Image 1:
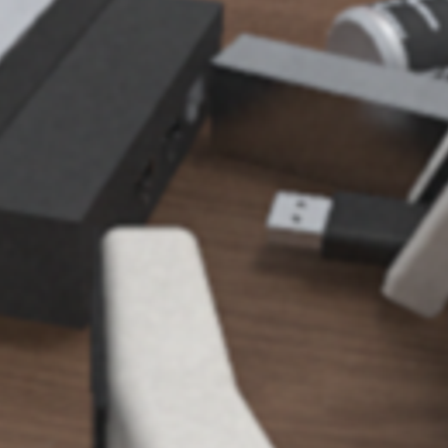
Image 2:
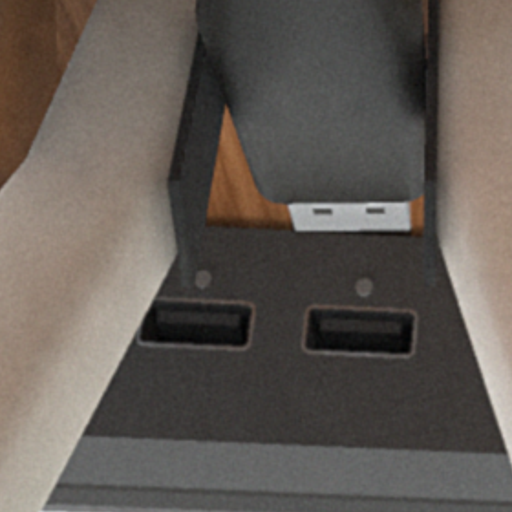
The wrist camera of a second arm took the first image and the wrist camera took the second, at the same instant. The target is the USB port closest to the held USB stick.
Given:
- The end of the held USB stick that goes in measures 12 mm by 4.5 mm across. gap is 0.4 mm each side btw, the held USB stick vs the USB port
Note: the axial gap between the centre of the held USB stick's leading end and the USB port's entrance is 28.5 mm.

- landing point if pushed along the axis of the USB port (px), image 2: (365, 296)
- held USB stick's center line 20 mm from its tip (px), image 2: (337, 133)
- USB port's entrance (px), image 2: (360, 331)
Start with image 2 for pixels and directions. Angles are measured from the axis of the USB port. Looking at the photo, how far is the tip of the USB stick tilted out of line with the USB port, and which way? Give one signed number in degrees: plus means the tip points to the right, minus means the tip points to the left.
2°
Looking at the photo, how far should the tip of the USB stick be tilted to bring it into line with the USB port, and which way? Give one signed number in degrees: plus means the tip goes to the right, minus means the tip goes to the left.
-2°
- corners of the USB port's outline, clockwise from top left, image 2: (308, 307), (415, 312), (411, 355), (303, 350)
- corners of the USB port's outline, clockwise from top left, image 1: (153, 153), (153, 174), (135, 204), (135, 183)
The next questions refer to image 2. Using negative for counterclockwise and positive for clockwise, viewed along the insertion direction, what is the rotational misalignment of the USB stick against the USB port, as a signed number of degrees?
-3°
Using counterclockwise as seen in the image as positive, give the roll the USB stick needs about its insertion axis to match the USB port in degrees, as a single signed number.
-3
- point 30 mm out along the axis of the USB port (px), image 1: (279, 200)
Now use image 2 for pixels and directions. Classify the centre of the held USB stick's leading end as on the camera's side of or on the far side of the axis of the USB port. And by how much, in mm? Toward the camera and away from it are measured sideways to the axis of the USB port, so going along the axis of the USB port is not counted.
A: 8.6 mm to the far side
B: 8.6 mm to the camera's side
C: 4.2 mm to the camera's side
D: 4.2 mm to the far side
D
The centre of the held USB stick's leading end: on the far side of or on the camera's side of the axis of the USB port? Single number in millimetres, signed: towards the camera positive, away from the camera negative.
-4.2
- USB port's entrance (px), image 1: (144, 178)
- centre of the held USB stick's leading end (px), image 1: (271, 216)
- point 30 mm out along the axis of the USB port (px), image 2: (347, 244)
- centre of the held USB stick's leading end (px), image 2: (354, 210)
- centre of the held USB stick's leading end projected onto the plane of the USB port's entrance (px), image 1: (144, 196)
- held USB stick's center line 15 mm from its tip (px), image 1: (341, 226)
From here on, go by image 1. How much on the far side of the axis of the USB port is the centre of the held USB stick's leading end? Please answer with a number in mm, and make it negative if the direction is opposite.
+2.2
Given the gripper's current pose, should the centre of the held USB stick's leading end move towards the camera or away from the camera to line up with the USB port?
towards
